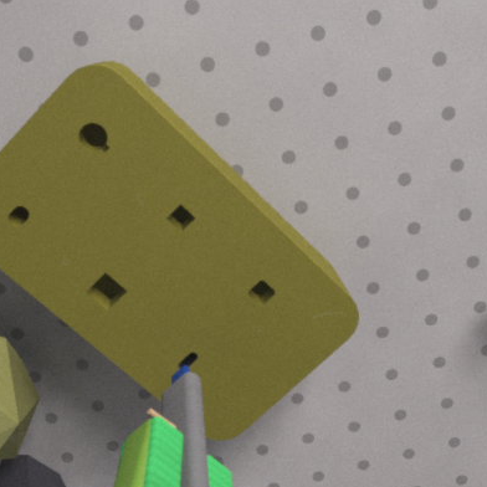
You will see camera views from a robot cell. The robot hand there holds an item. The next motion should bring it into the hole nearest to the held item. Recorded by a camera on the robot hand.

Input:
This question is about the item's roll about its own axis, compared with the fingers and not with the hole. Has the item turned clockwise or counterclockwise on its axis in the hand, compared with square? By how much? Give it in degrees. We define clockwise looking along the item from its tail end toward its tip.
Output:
0.1 deg counterclockwise
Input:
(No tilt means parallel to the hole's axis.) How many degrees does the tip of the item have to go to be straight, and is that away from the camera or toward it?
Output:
6.1°, away from the camera
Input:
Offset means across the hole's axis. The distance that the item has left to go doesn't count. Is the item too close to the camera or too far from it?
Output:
Too close
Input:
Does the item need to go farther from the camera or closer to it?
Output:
Farther from the camera, by 3.0 mm.
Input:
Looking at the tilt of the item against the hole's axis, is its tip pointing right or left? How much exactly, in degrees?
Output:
2.7 deg left
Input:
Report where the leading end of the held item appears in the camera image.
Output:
(180, 372)
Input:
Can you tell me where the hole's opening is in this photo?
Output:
(188, 361)
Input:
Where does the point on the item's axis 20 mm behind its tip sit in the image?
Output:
(182, 422)
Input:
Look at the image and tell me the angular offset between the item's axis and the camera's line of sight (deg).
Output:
37.4
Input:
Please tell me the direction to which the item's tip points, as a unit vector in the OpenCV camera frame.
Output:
[-0.07, -0.37, 0.93]
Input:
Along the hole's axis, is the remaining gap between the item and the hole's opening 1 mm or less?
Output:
No
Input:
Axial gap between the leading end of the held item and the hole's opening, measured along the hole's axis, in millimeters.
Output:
11.7 mm
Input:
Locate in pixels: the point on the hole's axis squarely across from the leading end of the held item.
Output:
(187, 382)
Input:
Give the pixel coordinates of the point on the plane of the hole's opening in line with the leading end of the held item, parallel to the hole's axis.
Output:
(181, 352)
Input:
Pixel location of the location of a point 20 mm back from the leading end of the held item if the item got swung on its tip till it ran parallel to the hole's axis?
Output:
(178, 415)
